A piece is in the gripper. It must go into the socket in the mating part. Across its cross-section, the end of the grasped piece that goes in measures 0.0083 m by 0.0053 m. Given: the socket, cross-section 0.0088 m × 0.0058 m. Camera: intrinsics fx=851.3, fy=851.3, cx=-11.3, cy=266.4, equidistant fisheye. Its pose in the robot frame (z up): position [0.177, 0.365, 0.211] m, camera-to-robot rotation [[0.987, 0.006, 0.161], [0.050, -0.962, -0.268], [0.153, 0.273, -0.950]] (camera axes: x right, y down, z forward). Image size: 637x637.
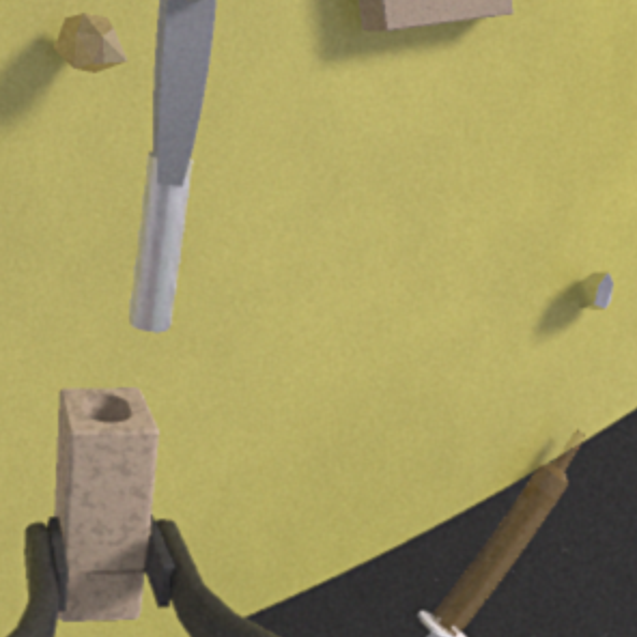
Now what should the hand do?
Swing the piece's back end 4° to the left, pivoting on its leading end. Twist it 8° anticlockwise, as seen from its back end. Move the piece 5 mm to the left and 8 mm toward the viewer. Then guide it straight in.
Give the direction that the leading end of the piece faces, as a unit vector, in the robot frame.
[-0.03, -1.00, 0.02]
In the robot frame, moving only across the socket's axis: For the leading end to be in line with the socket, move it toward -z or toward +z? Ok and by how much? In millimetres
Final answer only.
+z, 6 mm
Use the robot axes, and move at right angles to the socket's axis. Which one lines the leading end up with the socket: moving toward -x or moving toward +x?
-x
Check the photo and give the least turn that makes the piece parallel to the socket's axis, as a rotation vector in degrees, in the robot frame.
[-1, 0, 4]
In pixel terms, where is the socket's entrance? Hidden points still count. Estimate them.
(107, 407)
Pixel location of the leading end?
(149, 322)
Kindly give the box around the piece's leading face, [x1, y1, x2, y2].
[129, 313, 168, 331]
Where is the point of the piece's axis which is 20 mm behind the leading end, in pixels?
(168, 168)
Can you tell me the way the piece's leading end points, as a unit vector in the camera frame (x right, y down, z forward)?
[-0.08, 0.97, 0.25]
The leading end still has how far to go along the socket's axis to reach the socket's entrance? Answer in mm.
9 mm
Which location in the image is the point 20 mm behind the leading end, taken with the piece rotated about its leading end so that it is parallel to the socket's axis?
(156, 167)
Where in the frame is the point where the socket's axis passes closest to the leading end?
(110, 340)
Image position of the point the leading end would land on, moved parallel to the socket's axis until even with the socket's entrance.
(144, 385)
